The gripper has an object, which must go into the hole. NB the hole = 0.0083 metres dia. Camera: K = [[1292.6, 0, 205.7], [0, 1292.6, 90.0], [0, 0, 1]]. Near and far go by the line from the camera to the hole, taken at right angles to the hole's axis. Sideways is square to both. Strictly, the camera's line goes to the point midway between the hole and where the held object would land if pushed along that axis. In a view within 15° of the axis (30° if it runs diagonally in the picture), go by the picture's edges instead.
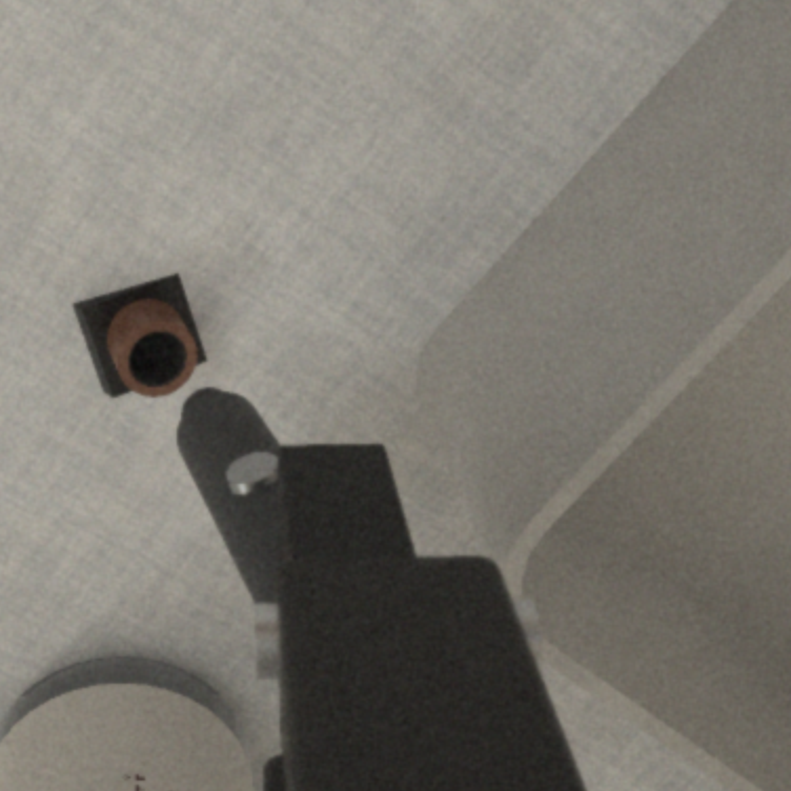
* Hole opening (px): (157, 359)
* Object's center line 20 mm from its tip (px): (245, 478)
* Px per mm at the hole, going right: 6.7
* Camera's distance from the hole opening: 19.9 cm
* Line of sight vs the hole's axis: 27°
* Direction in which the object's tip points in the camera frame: [-0.24, -0.18, 0.95]
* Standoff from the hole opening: 17.9 mm
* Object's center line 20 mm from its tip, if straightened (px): (245, 482)
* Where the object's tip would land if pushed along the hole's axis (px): (177, 358)
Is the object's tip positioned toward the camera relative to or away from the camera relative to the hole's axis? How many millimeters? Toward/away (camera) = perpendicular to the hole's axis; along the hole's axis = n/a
Away, 1.5 mm
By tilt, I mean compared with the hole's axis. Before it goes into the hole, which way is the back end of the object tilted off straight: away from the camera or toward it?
The back end is tilted 2° toward the camera.
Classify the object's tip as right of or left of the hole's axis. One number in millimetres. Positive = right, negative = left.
2.7
